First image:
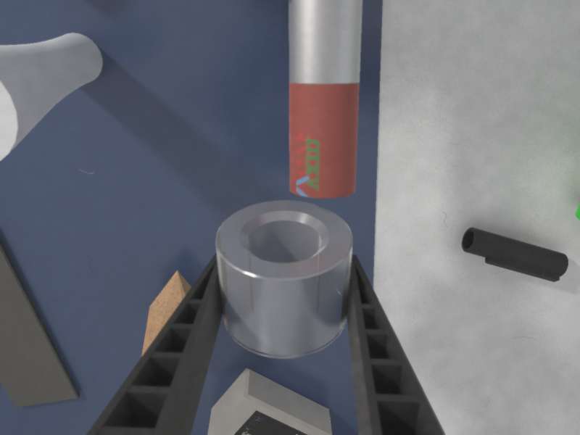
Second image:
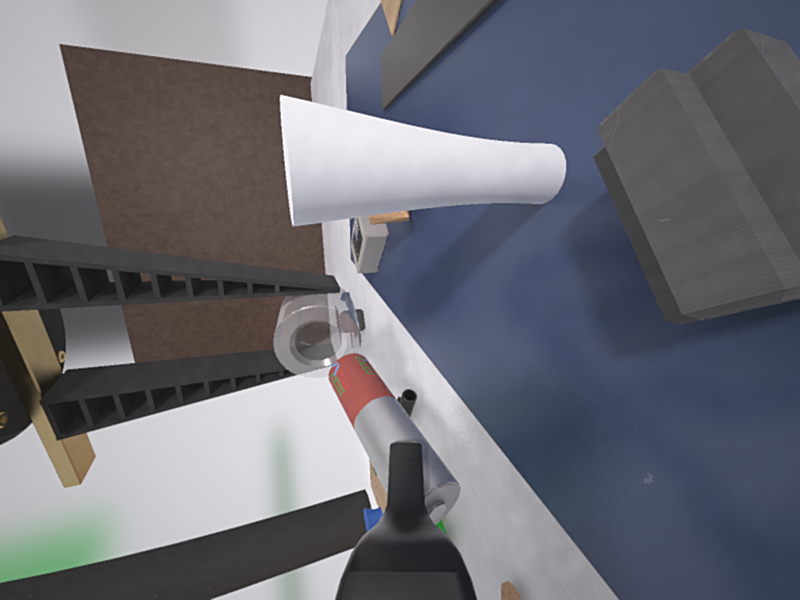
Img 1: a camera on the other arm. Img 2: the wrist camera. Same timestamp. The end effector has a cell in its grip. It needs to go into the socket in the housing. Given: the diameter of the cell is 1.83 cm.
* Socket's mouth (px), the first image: (284, 234)
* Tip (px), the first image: (322, 190)
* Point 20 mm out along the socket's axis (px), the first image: (283, 167)
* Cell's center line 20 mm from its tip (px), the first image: (323, 118)
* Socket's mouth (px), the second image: (318, 344)
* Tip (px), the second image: (348, 370)
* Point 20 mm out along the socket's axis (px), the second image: (318, 373)
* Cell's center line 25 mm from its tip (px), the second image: (372, 409)
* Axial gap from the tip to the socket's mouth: 6 mm
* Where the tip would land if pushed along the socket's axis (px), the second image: (347, 362)
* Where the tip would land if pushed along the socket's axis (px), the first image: (321, 210)

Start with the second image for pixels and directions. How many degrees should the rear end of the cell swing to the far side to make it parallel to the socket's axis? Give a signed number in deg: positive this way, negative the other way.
-1

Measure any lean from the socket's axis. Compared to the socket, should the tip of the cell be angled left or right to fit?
Right.

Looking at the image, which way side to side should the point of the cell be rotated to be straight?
Right

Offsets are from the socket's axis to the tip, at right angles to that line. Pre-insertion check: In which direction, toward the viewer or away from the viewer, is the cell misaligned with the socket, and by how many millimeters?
Away from the viewer, 11 mm

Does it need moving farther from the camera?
No.
